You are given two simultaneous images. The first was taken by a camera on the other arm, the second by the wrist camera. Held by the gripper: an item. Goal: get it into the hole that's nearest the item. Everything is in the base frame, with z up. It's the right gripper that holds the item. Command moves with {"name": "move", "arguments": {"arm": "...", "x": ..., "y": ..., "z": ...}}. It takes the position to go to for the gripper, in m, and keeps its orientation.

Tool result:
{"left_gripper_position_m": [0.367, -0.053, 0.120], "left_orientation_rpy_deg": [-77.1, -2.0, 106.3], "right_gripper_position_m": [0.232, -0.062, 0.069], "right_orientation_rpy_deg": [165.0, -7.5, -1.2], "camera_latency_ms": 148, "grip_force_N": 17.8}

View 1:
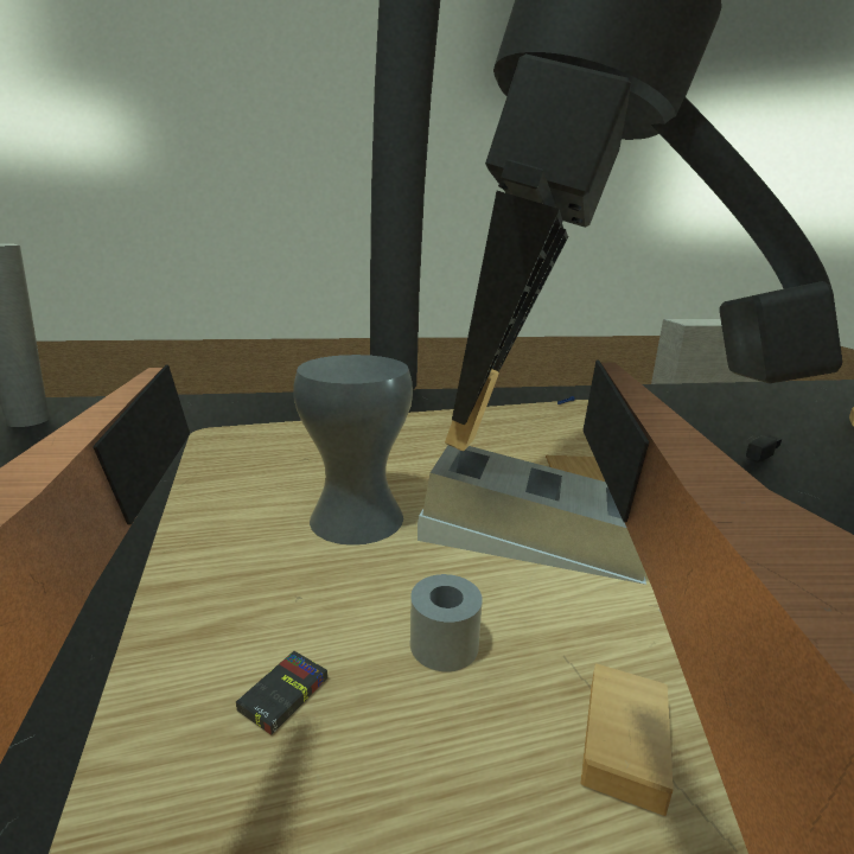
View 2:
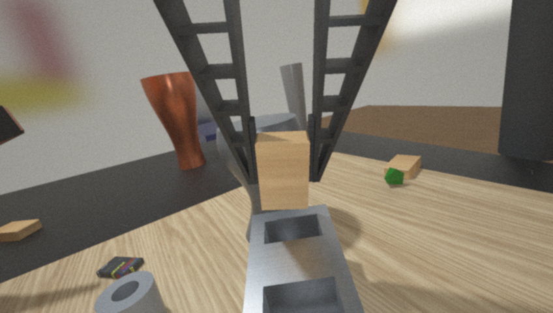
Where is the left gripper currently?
[0.367, -0.053, 0.120]
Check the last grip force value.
17.8 N
